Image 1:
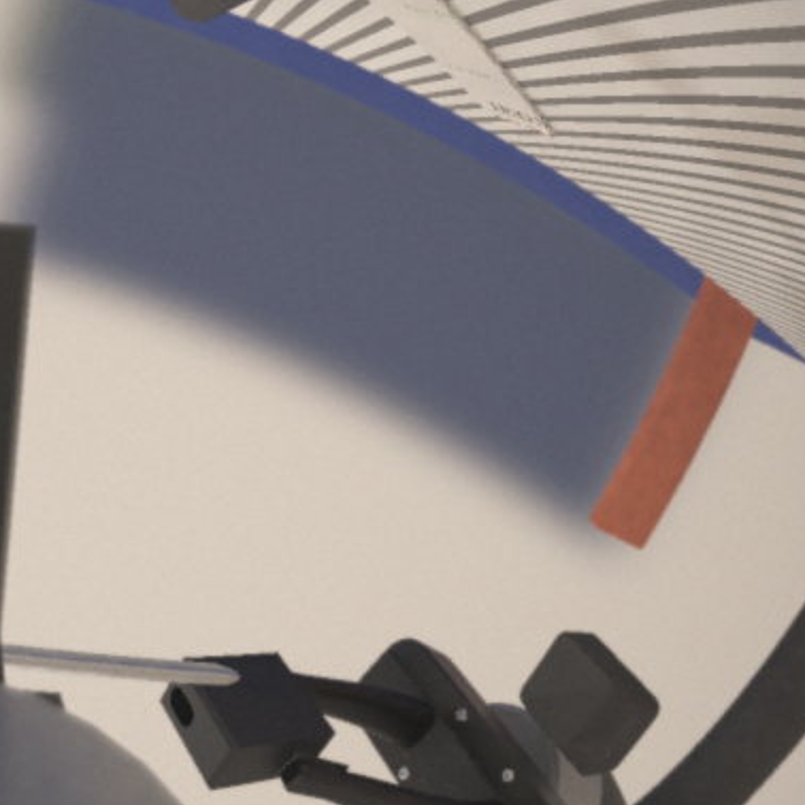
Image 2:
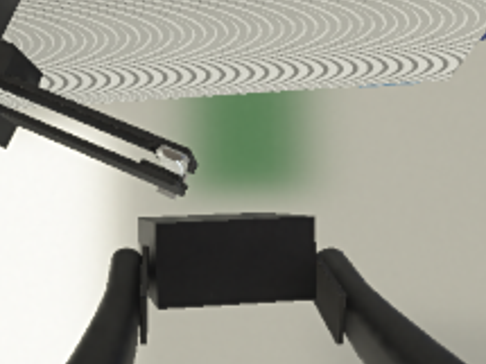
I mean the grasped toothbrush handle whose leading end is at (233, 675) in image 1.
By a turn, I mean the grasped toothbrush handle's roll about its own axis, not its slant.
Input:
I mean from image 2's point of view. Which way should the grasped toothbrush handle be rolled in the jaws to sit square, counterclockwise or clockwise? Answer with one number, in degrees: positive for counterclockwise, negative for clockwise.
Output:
0
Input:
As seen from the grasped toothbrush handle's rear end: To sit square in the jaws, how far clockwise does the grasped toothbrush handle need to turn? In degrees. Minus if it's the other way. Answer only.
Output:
0
